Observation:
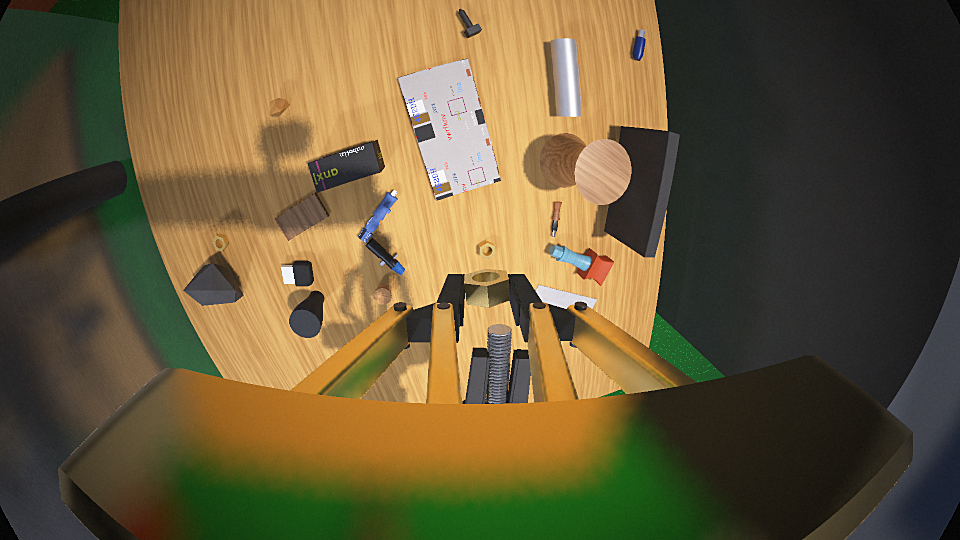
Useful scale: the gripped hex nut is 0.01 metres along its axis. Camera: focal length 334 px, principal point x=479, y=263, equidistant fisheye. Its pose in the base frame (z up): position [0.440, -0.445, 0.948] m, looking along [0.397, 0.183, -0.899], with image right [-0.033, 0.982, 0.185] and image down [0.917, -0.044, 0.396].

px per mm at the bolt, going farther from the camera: 1.0
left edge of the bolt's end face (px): x=487, y=328
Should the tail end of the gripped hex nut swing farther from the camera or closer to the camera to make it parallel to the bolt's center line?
farther
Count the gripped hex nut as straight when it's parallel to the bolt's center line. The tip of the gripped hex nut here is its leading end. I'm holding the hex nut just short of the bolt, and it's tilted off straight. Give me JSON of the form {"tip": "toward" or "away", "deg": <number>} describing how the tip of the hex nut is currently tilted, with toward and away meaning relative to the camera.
{"tip": "away", "deg": 2.7}
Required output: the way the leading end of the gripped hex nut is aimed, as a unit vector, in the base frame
[0.99, 0.11, 0.12]
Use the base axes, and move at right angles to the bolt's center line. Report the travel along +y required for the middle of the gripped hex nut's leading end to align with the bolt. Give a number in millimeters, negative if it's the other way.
5.8
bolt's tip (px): x=499, y=329
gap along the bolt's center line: 15.9 mm
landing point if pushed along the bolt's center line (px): x=487, y=329
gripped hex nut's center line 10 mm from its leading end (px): x=486, y=277
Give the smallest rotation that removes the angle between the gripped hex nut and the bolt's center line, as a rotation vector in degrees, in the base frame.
[1, -1, -6]
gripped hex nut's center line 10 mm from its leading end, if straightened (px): x=488, y=276
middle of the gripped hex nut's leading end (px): x=487, y=297
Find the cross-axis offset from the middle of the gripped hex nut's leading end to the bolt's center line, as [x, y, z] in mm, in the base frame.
[-0.1, 5.8, 1.0]
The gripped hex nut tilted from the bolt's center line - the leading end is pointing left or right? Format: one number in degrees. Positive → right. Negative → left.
5.6
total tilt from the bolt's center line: 6.2°
